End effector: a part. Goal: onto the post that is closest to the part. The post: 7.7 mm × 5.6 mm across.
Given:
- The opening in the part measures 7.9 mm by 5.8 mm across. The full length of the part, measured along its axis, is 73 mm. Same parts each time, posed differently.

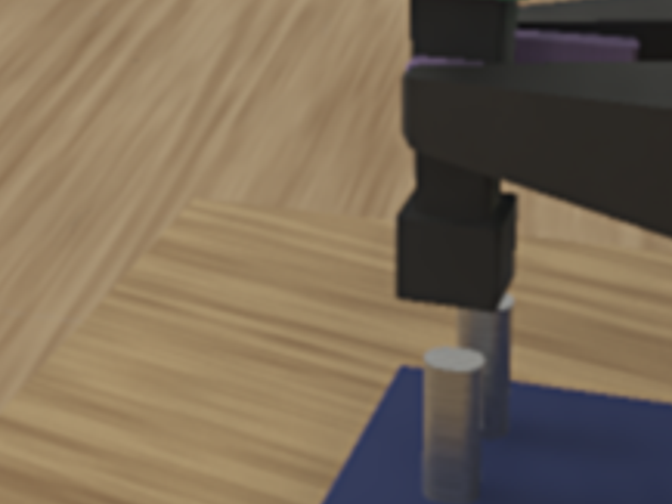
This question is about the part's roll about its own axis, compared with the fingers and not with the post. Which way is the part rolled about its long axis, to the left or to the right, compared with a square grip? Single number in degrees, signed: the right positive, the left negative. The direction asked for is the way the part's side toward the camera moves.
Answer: 0
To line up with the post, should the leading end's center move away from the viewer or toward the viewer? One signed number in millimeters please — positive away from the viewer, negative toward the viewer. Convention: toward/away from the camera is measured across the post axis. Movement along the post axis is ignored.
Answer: 0
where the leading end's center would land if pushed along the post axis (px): (454, 358)

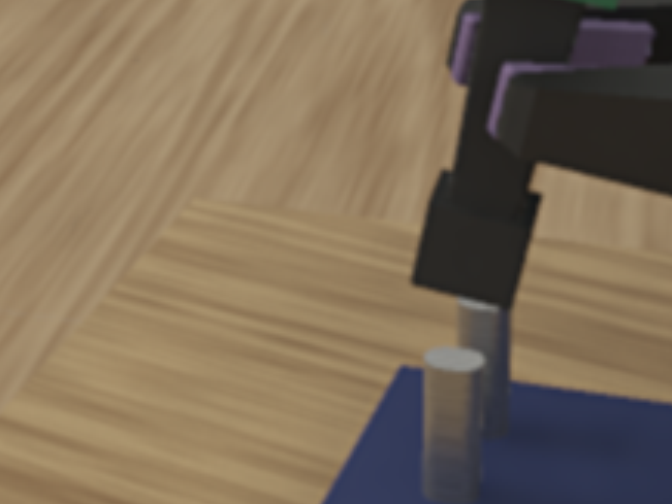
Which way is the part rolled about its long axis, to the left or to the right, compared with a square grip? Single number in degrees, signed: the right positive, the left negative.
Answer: -27
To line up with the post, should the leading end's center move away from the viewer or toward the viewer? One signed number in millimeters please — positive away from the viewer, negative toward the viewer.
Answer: 0
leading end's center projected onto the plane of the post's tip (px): (464, 360)

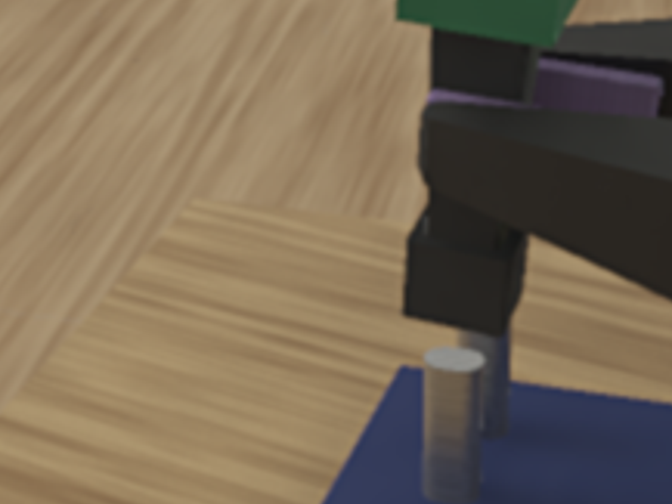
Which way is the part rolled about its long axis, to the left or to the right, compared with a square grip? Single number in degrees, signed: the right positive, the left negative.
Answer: -1
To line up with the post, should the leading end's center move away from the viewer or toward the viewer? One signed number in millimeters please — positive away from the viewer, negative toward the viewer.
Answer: 2
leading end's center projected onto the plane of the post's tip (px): (461, 368)
